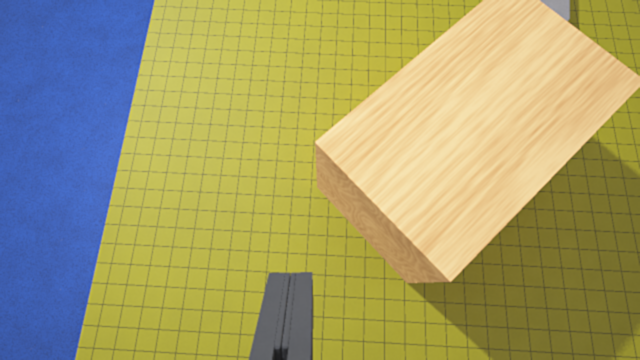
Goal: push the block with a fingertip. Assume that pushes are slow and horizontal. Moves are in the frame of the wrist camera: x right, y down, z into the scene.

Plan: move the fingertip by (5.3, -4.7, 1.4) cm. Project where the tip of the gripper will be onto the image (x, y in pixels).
(438, 152)

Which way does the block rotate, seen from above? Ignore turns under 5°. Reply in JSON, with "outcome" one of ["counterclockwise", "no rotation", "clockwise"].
{"outcome": "no rotation"}

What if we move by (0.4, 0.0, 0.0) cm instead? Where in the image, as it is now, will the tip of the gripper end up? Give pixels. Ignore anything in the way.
(302, 289)
